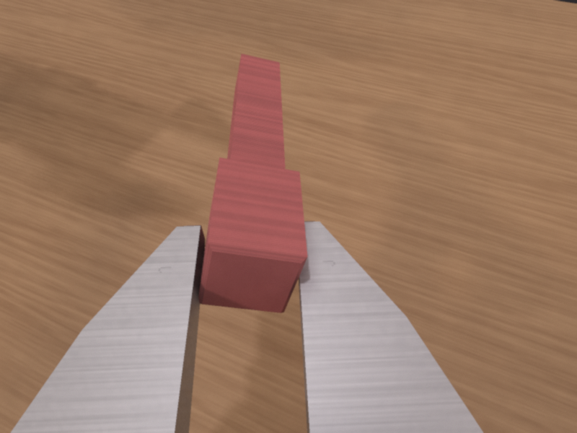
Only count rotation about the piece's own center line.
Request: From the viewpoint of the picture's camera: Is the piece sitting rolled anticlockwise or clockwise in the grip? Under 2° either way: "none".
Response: clockwise
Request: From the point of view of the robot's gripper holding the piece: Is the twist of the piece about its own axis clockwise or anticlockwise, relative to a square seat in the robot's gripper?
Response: clockwise
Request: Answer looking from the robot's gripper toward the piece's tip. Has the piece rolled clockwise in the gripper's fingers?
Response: yes
